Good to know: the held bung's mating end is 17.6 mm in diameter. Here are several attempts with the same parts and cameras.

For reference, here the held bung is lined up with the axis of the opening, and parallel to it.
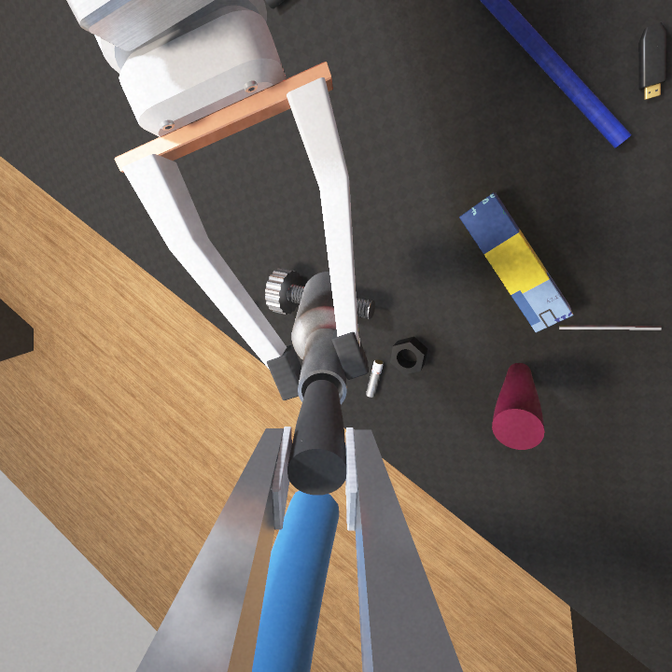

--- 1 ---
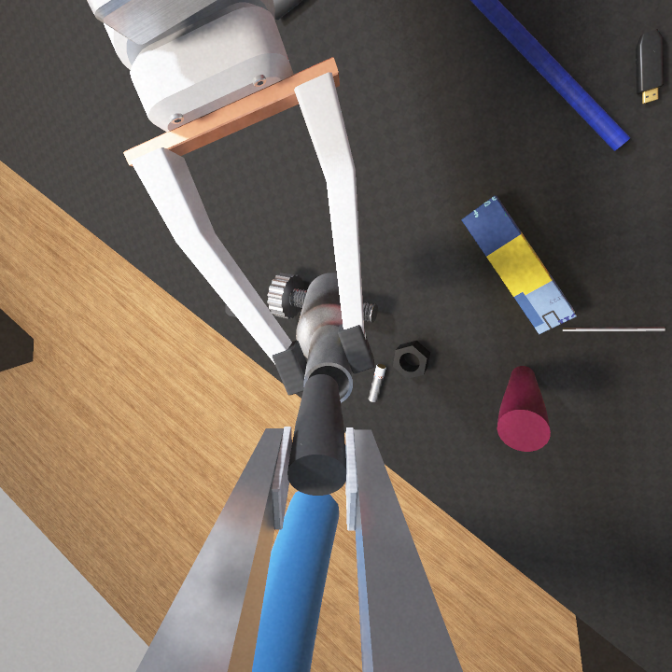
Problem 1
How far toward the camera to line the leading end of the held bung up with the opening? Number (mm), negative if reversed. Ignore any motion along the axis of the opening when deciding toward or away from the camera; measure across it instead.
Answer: 0
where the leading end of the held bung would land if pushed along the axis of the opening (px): x=321, y=384
